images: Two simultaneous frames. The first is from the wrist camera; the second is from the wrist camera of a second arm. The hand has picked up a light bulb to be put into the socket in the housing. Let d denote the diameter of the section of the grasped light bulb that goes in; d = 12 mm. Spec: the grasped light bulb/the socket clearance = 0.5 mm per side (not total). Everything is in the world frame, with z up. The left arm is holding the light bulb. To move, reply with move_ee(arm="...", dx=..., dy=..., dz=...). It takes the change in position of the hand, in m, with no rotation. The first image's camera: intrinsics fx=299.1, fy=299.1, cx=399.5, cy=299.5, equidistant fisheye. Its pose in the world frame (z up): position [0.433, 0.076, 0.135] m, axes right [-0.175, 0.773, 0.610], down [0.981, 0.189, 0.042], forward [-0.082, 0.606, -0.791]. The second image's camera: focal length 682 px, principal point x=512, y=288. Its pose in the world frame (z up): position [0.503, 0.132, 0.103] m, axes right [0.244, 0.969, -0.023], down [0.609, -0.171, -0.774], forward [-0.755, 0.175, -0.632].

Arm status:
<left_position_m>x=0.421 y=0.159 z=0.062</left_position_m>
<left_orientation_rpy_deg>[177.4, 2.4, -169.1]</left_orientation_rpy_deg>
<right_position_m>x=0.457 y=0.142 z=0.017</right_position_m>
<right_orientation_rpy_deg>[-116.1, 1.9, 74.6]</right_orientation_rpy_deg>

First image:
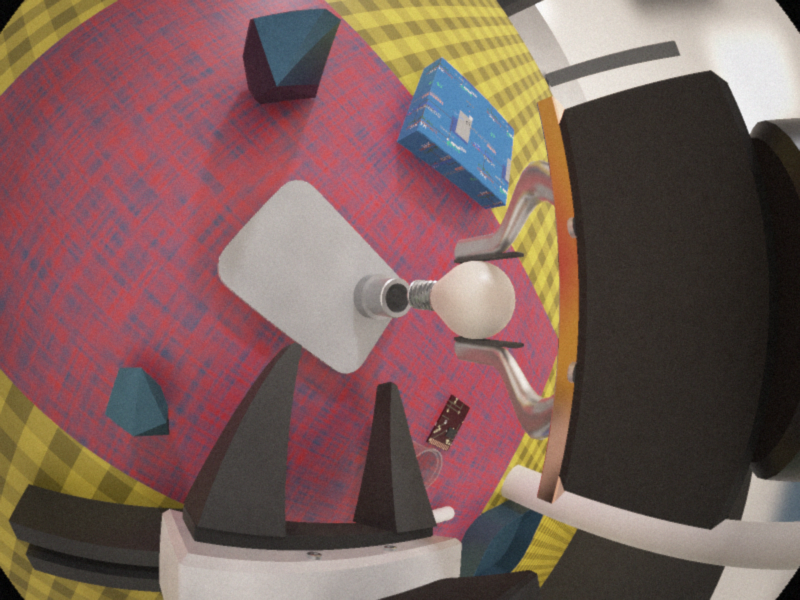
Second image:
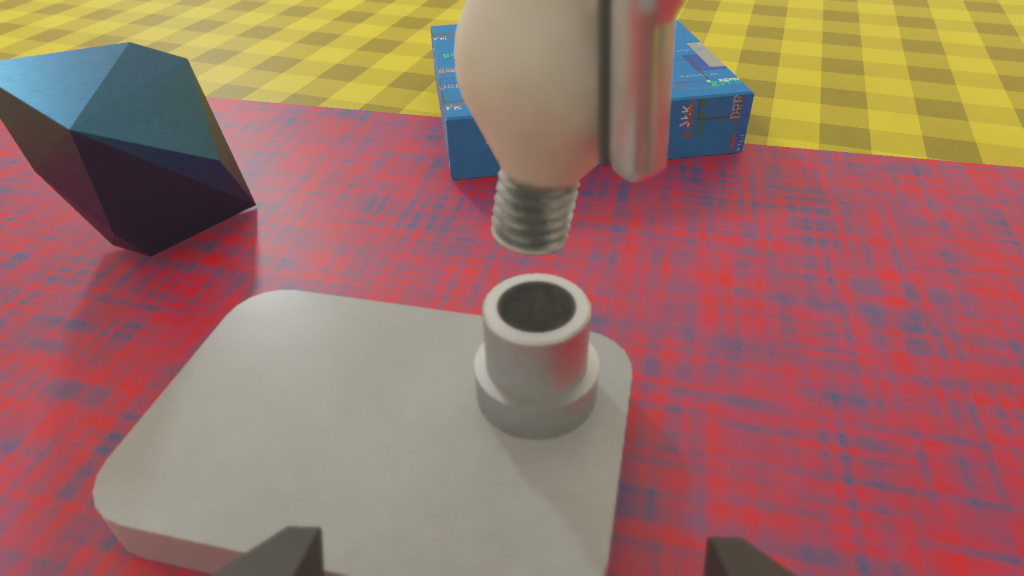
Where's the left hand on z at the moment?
0.062
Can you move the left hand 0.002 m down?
move_ee(arm="left", dx=0.000, dy=0.000, dz=-0.002)
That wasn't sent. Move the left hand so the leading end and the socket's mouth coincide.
move_ee(arm="left", dx=0.002, dy=0.001, dz=-0.013)
